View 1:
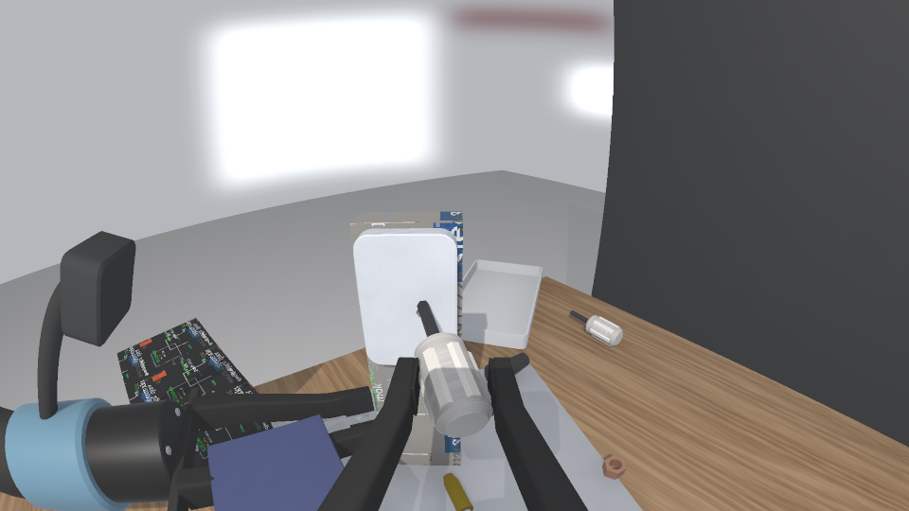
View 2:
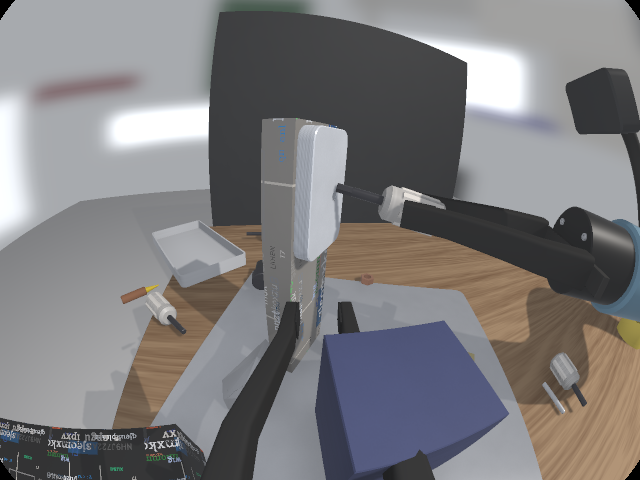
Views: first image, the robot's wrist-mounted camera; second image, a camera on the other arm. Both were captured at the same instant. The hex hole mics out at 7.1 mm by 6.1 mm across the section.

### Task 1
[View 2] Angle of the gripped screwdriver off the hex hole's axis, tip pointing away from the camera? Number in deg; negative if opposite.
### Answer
-19
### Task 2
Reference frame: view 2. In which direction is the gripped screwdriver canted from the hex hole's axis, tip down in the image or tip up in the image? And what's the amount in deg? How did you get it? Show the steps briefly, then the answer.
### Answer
Tip at [336, 187]
30 mm back along its center line: [382, 200]
If it were straight, that would be at [383, 195]
The difference has a component of 5.3 px down in the image
At about 1.63 px/mm, that's 5.3 / 1.63 = 3.3 mm
Its tail end leans asin(3.3 / 30) = 6° that way, so its tip points up in the image
Answer: 6° up
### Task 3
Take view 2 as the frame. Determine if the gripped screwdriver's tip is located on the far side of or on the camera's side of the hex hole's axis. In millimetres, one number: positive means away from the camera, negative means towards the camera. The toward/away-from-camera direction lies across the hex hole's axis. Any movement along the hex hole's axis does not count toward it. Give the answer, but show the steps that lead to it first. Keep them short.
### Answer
View 2: tip at [336, 187], hex hole at [334, 195]
View 1: tip at [422, 304], hex hole at [422, 313]
Let g be the gap along the axis, d the offset away from view 2's camera, and s the offset downward in view 2
s ≈ -5.5 mm
In view 2 it looks 0.5 mm out along the axis: 0.94 g + 0.34 d + 0.01 s = 0.5
In view 1 it looks -0.6 mm across the axis (right is positive): 1.0 d - 0.05 s = -0.6
Solving: g = 0.9 mm, d = -0.9 mm
Answer: -0.9
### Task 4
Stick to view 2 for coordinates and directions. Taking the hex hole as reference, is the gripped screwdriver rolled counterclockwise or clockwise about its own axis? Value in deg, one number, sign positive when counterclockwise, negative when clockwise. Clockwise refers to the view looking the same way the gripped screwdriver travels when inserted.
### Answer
0
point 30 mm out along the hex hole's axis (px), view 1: [417, 347]
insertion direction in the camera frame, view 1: [0.00, -0.39, 0.92]
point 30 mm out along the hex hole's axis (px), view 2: [380, 204]
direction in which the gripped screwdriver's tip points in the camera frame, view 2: [-0.96, -0.28, 0.03]
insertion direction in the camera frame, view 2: [-0.91, -0.22, 0.36]
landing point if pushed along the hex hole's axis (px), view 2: [335, 187]
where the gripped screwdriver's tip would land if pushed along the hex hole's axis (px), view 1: [422, 303]
